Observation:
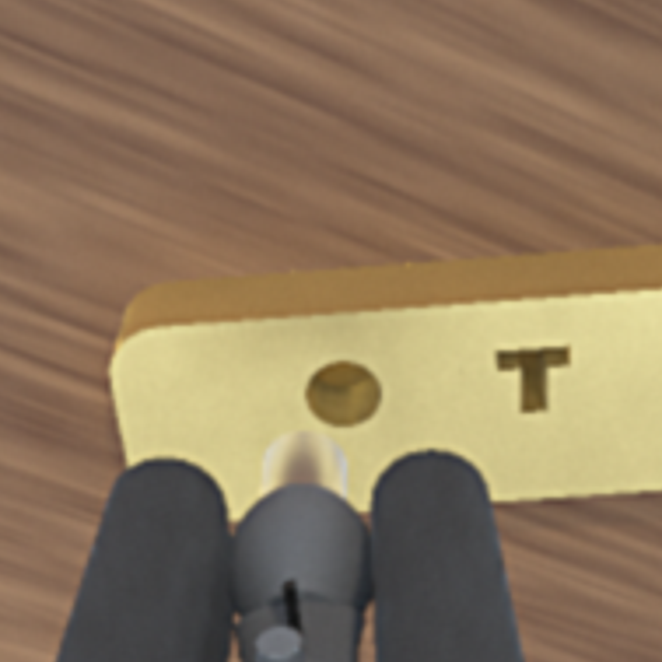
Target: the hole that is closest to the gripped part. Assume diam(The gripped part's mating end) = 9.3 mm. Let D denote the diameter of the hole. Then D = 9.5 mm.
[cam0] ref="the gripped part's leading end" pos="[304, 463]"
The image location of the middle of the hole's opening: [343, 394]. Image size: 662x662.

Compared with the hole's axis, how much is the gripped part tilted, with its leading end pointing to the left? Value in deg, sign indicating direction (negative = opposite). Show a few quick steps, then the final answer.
Leading end at [304, 463]
30 mm back along its center line: [299, 635]
If it were straight, that would be at [299, 635]
The difference has a component of 0.0 px to the right
At about 10.56 px/mm, that's 0.0 / 10.56 = 0.0 mm
Its back end leans asin(0.0 / 30) = 0° that way
So: 0
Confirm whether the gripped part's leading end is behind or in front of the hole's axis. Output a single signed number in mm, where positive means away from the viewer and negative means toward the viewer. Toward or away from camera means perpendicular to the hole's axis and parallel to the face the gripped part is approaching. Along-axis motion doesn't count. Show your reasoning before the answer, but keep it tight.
Leading end at [304, 463], hole at [343, 394]
Gap along the axis ≈ 19.2 mm
Pushed straight in, it lands at [307, 378]
Its miss has a component of 15.5 px toward the viewer
Scale that way ≈ 7.08 px/mm
Offset = 15.5 / 7.08 = 2.2 mm
So: -2.2
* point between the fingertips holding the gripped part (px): [302, 549]
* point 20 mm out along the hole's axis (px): [344, 484]
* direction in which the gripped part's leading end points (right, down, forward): [-0.02, -0.58, 0.81]
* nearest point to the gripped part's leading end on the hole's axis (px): [344, 480]
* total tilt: 0°
